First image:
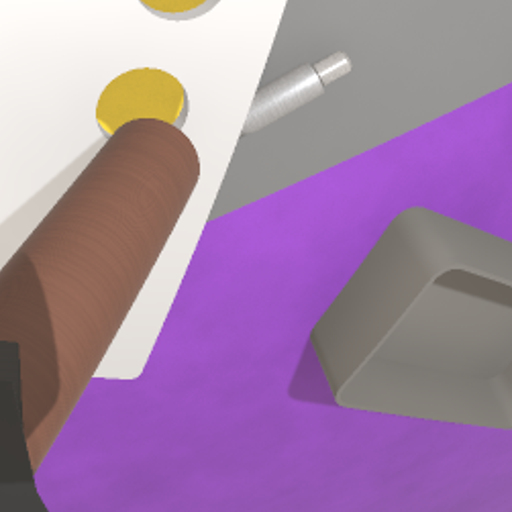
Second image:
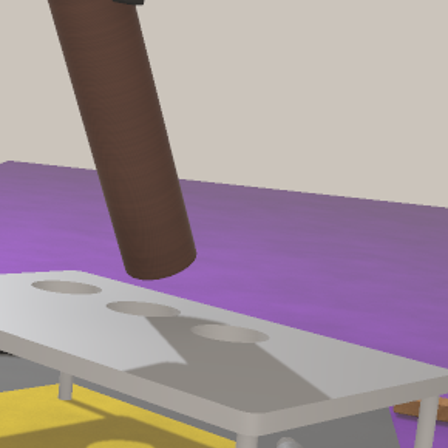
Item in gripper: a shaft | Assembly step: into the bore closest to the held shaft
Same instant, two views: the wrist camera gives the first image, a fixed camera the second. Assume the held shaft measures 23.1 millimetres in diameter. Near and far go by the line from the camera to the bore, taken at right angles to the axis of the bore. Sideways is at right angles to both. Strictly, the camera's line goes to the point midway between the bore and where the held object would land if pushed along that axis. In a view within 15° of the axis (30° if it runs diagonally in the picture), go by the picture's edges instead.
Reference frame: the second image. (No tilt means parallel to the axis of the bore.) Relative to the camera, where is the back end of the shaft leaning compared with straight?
Toward the camera

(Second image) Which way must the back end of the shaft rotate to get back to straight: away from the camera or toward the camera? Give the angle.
Away from the camera, 23°

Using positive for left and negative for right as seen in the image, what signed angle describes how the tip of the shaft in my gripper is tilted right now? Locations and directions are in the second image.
-18°

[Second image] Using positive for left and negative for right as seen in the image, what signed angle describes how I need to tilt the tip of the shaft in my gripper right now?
18°

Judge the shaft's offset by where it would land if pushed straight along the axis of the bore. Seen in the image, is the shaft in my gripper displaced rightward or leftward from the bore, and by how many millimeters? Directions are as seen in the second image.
Rightward, 3.9 mm

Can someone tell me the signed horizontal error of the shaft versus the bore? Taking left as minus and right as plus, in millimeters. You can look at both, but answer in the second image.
+3.9 mm

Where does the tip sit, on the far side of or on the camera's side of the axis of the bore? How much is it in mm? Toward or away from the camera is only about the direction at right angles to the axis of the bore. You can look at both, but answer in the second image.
camera's side, 3.0 mm

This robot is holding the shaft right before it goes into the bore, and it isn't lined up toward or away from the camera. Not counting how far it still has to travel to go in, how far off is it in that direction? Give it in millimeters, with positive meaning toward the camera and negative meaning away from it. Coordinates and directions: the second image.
+3.0 mm
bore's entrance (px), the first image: (142, 110)
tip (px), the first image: (152, 163)
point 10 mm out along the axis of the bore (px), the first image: (150, 130)
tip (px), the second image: (160, 260)
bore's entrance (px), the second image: (143, 308)
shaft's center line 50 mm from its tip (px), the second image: (121, 115)
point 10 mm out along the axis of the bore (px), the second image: (146, 278)
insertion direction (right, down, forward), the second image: [-0.11, 0.98, 0.18]
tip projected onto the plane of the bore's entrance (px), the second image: (155, 311)
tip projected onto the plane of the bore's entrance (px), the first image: (139, 127)

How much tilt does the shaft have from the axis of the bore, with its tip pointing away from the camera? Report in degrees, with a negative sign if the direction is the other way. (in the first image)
15

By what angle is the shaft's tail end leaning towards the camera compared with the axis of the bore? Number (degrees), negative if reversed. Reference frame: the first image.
15

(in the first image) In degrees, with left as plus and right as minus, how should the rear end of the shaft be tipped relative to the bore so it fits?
-25°

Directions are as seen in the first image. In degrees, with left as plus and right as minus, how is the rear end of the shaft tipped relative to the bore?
+25°
